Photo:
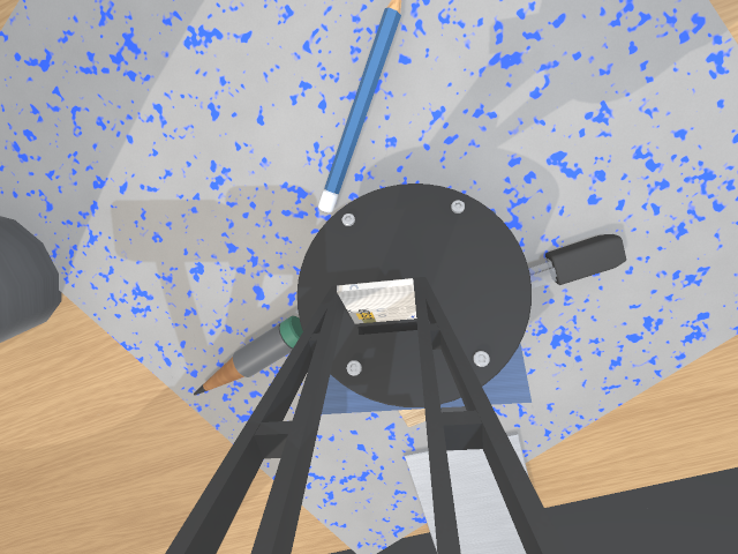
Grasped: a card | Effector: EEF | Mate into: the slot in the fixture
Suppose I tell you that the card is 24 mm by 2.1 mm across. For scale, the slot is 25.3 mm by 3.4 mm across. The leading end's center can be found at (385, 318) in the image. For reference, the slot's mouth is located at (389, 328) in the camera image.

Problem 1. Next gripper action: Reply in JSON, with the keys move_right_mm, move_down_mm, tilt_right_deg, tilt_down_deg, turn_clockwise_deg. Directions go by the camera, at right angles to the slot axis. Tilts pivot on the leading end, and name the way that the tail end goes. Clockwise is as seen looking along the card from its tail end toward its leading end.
{"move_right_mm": 0.8, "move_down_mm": 2.3, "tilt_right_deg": 0, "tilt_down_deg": 6, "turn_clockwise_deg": 0}
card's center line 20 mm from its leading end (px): (379, 299)
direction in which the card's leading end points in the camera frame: [0.15, 0.44, 0.89]
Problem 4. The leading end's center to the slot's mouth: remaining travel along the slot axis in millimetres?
Unclear from nearly end-on: roughly 3 to 19 mm. A look from the side would help.
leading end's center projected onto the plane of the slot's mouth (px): (387, 322)
